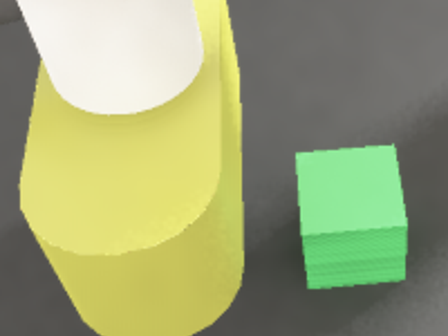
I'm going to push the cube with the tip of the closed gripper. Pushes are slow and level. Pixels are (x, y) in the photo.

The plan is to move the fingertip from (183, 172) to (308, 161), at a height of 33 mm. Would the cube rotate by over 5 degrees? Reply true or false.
true
